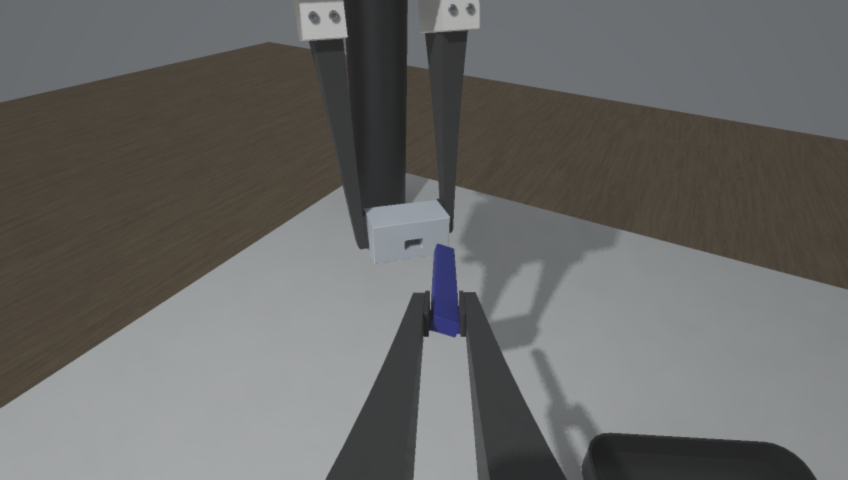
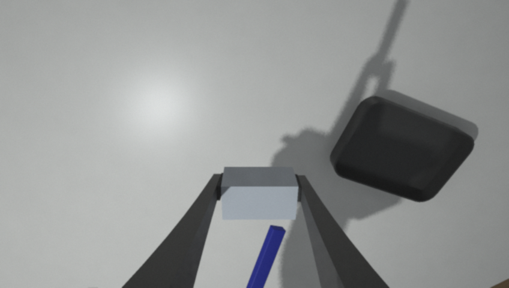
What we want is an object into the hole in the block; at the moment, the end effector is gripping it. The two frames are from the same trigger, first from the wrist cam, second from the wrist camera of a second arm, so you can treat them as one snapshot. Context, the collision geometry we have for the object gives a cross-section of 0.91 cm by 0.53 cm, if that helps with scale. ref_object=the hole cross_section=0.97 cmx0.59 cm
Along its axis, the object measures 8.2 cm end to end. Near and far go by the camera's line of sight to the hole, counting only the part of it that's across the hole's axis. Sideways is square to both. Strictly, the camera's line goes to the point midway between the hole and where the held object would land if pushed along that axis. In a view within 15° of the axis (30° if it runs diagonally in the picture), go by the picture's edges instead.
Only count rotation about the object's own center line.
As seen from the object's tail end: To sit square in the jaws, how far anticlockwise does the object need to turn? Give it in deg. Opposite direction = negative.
+19

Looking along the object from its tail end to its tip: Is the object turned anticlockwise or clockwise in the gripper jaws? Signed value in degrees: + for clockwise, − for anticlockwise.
+19

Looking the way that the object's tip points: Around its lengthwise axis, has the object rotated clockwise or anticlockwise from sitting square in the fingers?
Clockwise
